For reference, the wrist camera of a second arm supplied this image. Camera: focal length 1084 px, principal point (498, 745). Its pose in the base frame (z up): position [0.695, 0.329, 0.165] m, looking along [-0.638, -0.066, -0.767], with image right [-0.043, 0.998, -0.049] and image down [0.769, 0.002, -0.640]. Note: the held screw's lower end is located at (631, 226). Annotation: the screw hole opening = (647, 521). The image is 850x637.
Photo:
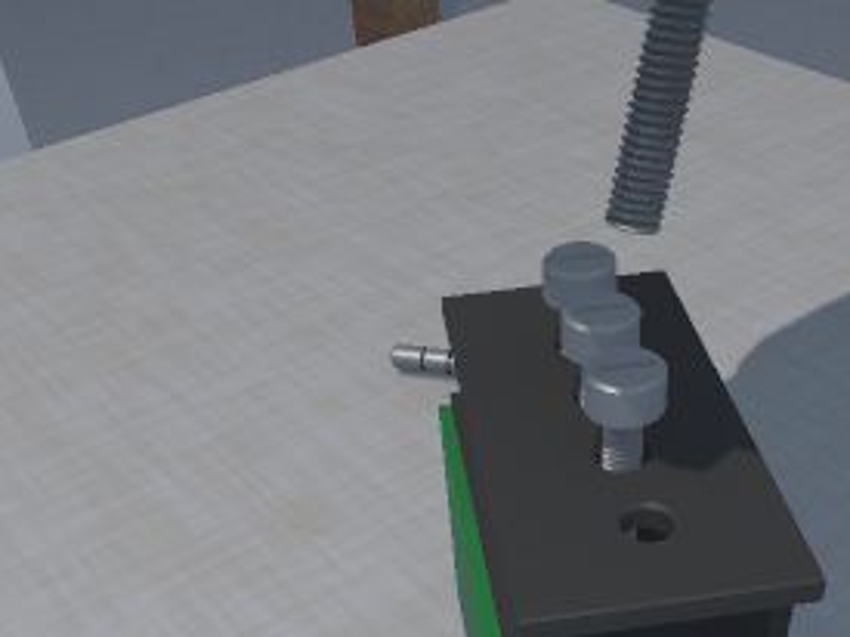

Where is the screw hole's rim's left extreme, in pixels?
(620, 520)
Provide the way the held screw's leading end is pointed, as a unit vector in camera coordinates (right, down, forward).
[-0.16, 0.76, 0.63]
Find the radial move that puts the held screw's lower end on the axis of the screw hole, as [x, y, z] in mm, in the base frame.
[-5.5, 4.2, 0.0]
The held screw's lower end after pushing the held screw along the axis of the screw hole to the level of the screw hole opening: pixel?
(617, 548)
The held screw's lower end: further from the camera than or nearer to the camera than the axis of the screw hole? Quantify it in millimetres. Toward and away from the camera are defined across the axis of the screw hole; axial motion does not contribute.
5.8 mm nearer
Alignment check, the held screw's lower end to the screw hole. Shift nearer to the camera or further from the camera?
Further
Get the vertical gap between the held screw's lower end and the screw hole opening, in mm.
42.2
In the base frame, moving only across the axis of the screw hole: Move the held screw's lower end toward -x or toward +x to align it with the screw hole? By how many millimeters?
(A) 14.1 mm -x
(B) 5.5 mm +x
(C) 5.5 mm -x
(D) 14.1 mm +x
C
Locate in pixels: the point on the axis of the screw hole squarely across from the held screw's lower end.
(670, 200)
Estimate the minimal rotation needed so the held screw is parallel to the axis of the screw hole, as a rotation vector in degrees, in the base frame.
[12, 11, 0]
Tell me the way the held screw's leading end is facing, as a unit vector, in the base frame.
[0.19, -0.20, -0.96]
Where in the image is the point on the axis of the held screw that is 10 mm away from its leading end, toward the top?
(656, 115)
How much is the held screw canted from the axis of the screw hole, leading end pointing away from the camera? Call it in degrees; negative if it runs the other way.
-12
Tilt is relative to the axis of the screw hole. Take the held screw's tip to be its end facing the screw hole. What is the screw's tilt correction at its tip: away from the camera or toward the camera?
The tip needs 12° away from the camera.
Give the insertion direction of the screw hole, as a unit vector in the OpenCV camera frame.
[0.05, 0.64, 0.77]
